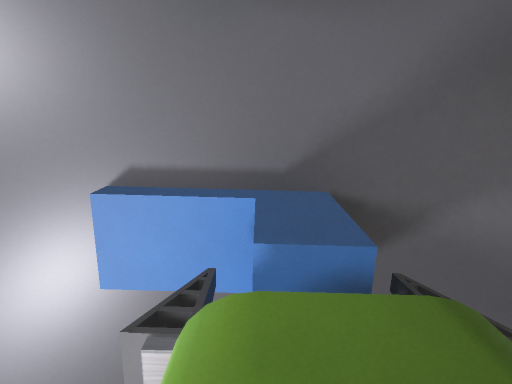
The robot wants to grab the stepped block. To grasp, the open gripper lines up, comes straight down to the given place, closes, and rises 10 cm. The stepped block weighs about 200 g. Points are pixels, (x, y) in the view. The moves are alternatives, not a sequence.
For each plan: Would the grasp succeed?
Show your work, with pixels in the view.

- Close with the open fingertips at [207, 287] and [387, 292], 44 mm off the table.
Way in: clear.
The fingers overlap it by 27 mm from their tips.
Width at the pads: 38 mm
Once gripped, the pads press on it head-on.
Weight: about 200 g
Center of mass: [252, 255], 22 mm horizontally from the middle of where it's gripped
The pads can hold that.
Answer: Yes.

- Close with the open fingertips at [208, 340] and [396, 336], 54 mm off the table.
Way in: clear.
The fingers overlap it by 18 mm from their tips.
Width at the pads: 39 mm
Once gripped, the pads press on it head-on.
Weight: about 200 g
Center of mass: [252, 255], 32 mm horizontally from the middle of where it's gripped
The pads can hold that.
Answer: Yes.

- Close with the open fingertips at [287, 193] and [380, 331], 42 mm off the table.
Way in: clear.
The fingers overlap it by 29 mm from their tips.
They meet a corner or a slope.
That's too steep for friction to hold.
Answer: No.

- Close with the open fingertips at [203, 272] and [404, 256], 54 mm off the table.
Way in: clear.
The fingers overlap it by 17 mm from their tips.
Width at the pads: 39 mm
Once gripped, the pads press on it about 5° from head-on.
Weight: about 200 g
Center of mass: [252, 255], 23 mm horizontally from the middle of where it's gripped
The pads can hold that.
Answer: Yes.

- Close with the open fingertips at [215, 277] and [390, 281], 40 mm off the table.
Way in: clear.
The fingers overlap it by 32 mm from their tips.
Width at the pads: 38 mm
Once gripped, the pads press on it head-on.
Weight: about 200 g
Center of mass: [252, 255], 21 mm horizontally from the middle of where it's gripped
The pads can hold that.
Answer: Yes.
